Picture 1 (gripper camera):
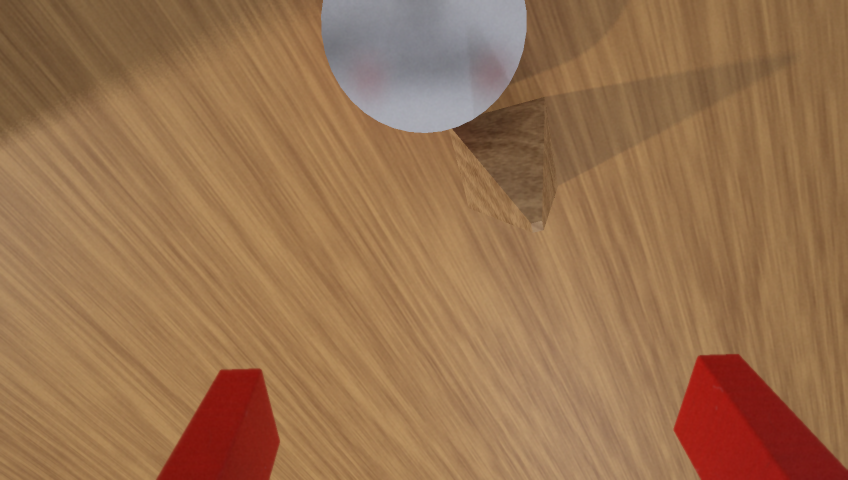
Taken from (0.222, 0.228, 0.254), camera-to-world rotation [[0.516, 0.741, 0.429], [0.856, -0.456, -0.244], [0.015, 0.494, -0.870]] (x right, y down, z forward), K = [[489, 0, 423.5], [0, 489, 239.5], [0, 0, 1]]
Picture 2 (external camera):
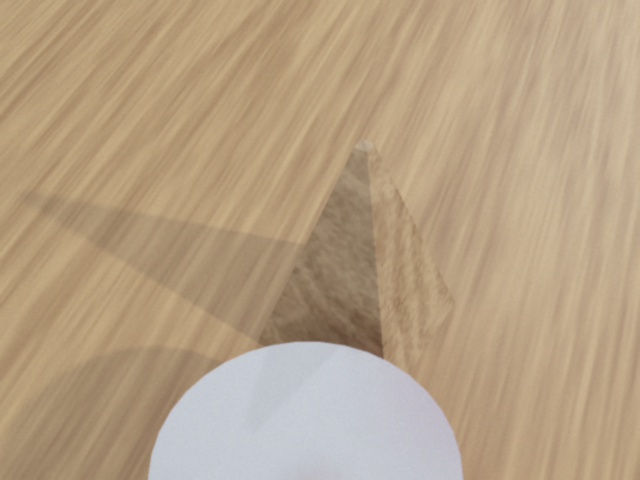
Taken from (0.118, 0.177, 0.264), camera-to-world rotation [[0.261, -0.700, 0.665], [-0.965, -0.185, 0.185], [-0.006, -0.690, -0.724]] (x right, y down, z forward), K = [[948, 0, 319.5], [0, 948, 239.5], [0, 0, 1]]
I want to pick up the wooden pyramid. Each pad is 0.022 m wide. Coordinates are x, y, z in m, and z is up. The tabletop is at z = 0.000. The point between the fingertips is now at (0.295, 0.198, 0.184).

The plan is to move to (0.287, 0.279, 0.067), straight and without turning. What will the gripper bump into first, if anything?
Nothing

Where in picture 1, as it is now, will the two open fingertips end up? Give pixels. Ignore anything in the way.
(513, 59) and (744, 52)
